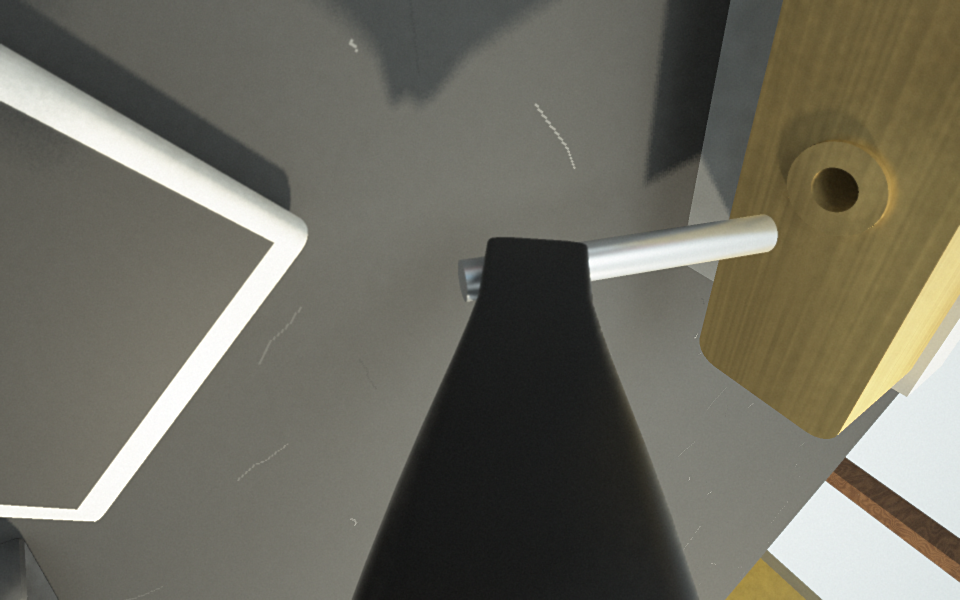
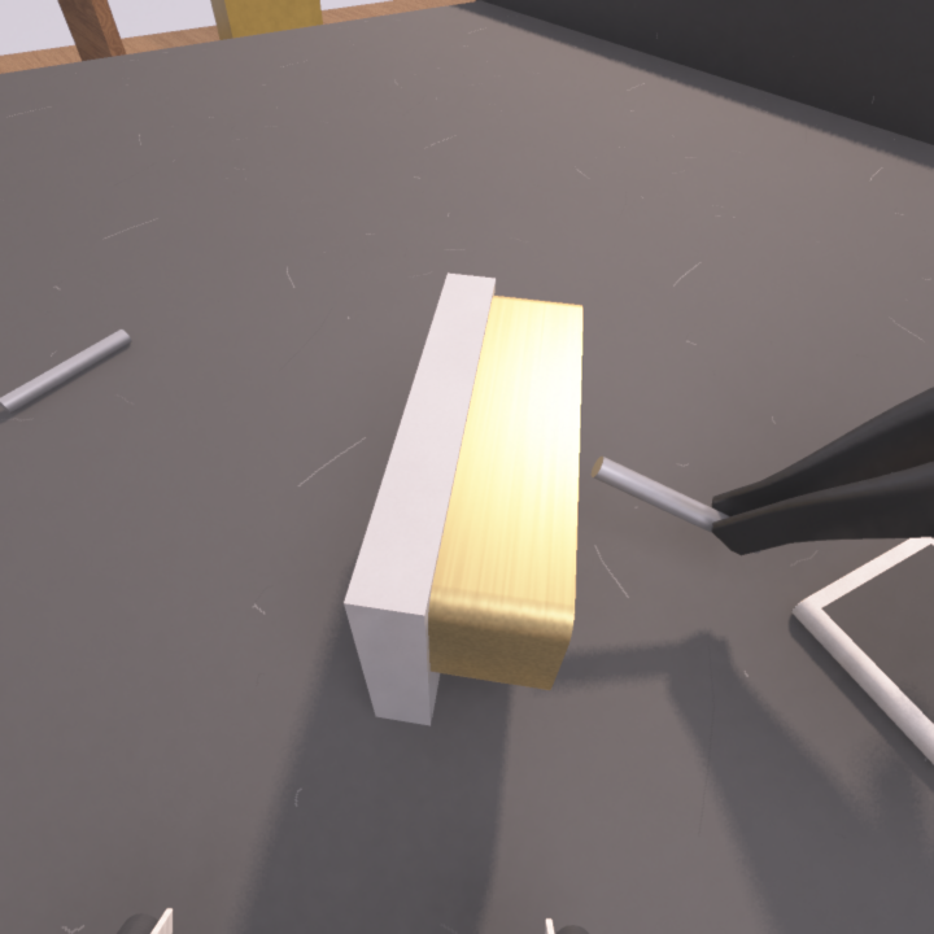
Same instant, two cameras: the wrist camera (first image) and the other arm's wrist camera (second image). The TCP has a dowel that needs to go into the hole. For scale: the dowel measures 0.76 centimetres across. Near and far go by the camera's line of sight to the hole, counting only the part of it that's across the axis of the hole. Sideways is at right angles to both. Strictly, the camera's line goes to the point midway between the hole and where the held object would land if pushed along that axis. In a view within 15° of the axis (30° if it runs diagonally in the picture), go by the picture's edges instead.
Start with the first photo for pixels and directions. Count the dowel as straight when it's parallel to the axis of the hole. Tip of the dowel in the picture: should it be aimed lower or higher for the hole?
higher
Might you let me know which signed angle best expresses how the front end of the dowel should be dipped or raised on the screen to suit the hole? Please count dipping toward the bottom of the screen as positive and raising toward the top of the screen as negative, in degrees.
-19°
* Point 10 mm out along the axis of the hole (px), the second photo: (603, 476)
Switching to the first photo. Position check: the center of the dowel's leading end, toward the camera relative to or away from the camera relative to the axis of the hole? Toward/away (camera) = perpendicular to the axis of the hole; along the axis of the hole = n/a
Away
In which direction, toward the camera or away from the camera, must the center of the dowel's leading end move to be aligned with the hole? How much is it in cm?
1.06 cm toward
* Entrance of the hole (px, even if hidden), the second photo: (571, 471)
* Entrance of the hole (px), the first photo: (833, 190)
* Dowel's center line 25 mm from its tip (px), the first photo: (651, 251)
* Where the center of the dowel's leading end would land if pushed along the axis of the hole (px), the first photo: (792, 215)
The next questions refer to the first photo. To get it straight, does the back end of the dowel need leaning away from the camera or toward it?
Toward the camera
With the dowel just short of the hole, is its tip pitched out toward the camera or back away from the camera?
Out toward the camera
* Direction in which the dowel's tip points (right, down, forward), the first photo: [0.97, -0.16, 0.20]
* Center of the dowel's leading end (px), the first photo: (763, 233)
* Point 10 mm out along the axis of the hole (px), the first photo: (801, 209)
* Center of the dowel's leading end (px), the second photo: (597, 466)
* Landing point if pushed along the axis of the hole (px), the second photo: (568, 462)
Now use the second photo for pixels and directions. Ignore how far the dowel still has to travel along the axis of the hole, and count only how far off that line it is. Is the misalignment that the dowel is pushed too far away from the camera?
Yes
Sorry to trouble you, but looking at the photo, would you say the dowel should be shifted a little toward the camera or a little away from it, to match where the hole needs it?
toward
